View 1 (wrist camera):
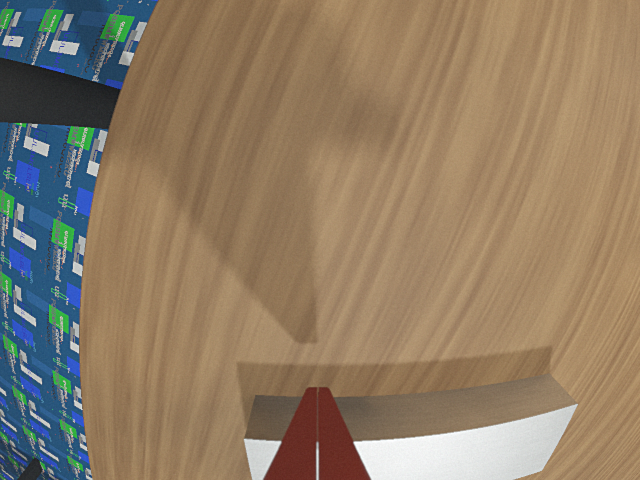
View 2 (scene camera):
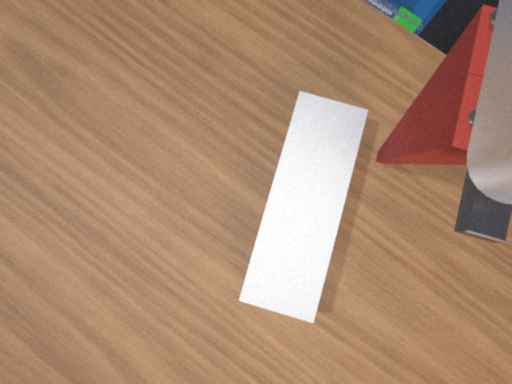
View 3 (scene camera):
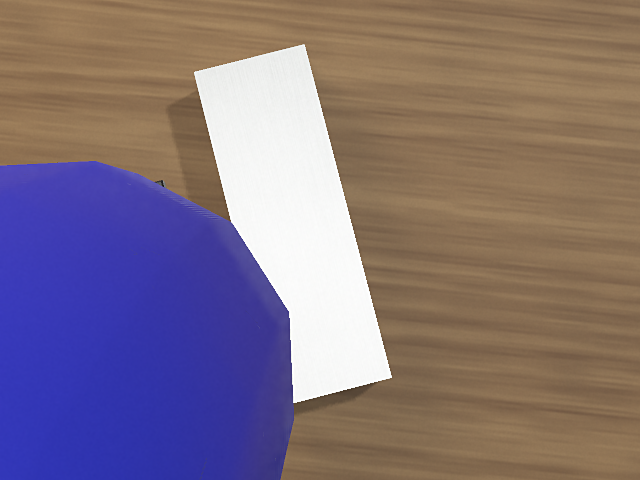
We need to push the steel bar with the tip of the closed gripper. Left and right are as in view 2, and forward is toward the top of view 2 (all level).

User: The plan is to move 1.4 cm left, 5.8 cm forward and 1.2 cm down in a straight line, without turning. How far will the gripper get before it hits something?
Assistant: About 2.8 cm
